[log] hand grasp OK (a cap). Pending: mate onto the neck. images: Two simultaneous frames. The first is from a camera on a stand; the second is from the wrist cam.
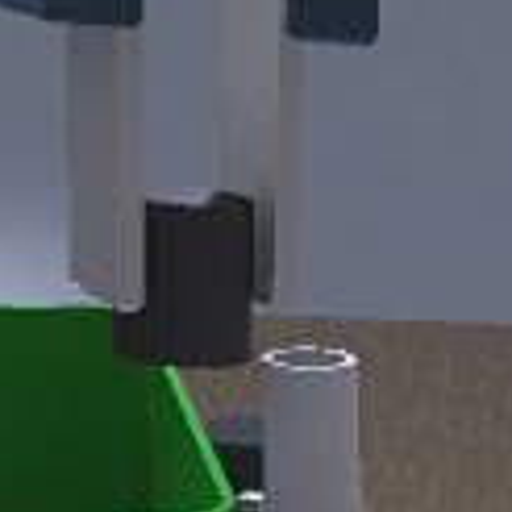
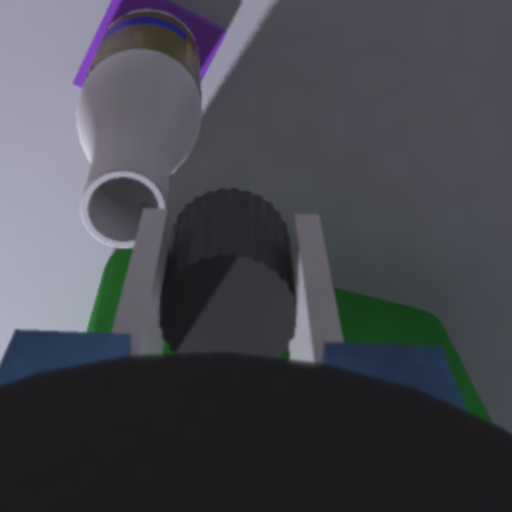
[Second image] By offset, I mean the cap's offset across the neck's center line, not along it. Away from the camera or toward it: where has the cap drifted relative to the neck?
Away from it

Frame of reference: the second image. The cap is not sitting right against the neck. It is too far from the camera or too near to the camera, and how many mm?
Too far from the camera, by 5.6 mm.

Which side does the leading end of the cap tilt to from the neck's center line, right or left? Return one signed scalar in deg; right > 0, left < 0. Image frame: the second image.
3.4

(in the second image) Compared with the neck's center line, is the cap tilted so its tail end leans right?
no
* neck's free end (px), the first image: [309, 358]
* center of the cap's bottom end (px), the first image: [183, 354]
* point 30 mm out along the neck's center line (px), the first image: [304, 169]
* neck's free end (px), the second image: [123, 209]
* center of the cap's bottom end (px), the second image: [229, 242]
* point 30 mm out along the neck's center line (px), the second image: [108, 296]
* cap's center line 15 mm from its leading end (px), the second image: [228, 284]
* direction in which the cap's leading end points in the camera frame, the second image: [0.04, -0.33, 0.94]
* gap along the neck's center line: 0.8 mm
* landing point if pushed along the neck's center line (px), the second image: [229, 240]
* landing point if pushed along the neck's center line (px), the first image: [183, 359]

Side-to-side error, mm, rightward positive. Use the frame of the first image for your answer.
-19.8 mm

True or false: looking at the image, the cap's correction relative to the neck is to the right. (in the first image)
True
